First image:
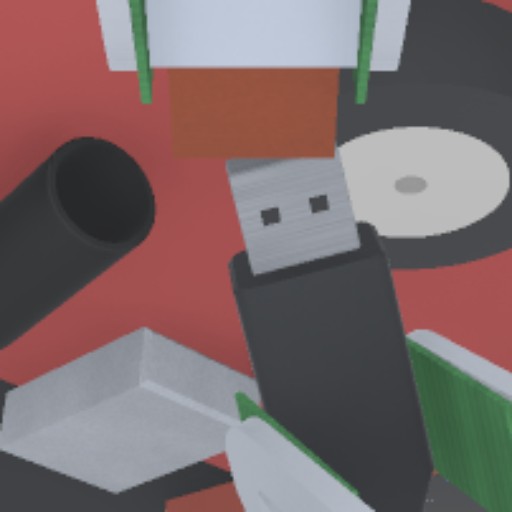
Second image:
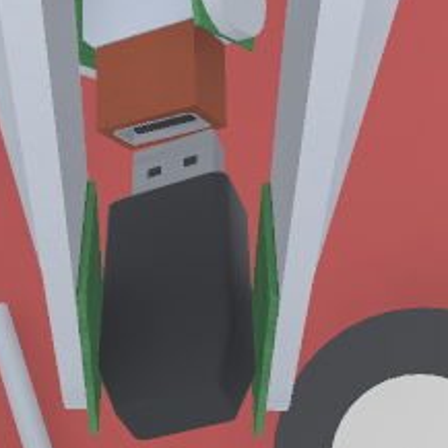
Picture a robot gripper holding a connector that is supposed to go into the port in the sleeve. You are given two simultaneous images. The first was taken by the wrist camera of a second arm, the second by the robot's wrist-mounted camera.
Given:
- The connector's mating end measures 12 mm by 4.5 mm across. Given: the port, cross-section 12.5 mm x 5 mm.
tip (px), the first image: (280, 153)
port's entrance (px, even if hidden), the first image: (253, 126)
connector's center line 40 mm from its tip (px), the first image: (357, 472)
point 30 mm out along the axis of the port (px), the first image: (253, 303)
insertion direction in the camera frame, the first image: [0.00, -0.77, -0.63]
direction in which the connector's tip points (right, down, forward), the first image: [-0.22, -0.94, -0.24]
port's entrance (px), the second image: (161, 129)
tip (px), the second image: (178, 150)
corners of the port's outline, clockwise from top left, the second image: (115, 132), (190, 113), (207, 125), (134, 143)
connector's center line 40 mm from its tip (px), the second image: (176, 378)
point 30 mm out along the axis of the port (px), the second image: (162, 334)
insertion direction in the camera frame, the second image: [-0.01, -0.97, 0.23]
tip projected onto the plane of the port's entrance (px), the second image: (178, 124)
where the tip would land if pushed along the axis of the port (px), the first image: (281, 127)
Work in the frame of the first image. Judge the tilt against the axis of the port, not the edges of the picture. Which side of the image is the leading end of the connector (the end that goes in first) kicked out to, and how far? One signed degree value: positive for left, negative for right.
13°
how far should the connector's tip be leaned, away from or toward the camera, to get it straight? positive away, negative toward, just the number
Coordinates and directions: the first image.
-25°
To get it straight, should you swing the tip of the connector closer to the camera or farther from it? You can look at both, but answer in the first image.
closer
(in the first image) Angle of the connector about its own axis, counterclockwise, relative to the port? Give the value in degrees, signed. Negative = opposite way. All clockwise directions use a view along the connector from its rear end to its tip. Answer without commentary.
-9
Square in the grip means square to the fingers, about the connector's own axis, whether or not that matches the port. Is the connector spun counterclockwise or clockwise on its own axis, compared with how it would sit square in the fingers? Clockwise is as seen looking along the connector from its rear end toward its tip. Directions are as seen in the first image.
counterclockwise
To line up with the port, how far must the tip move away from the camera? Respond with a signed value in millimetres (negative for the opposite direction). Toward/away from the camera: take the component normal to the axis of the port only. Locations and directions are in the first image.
0
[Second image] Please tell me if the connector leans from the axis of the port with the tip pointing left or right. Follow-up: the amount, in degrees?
right, 1°
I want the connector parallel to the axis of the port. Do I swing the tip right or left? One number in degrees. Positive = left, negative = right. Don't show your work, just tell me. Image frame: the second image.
1
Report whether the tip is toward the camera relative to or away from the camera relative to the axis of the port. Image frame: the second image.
toward
